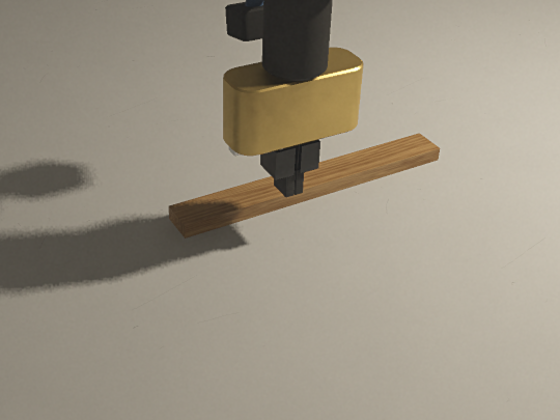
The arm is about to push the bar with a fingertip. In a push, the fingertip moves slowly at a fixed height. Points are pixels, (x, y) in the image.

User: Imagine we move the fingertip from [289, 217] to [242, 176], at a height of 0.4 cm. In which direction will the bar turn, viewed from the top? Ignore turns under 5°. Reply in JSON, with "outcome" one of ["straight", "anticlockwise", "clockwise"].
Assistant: {"outcome": "clockwise"}
